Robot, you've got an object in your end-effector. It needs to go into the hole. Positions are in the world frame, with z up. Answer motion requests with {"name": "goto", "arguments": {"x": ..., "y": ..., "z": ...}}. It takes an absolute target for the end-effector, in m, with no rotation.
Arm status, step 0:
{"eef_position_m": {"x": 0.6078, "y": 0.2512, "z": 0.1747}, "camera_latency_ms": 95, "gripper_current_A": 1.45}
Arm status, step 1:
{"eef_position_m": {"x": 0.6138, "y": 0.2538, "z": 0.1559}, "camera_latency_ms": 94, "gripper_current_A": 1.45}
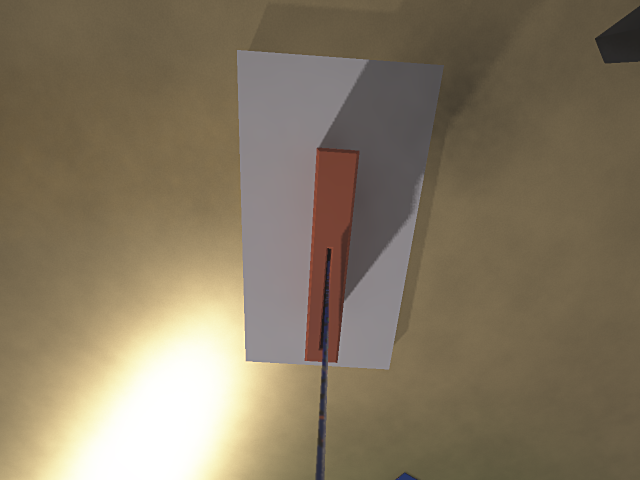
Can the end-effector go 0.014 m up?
{"name": "goto", "arguments": {"x": 0.6138, "y": 0.2538, "z": 0.1699}}

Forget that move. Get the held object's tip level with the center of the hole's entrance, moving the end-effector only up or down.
{"name": "goto", "arguments": {"x": 0.6138, "y": 0.2538, "z": 0.1503}}
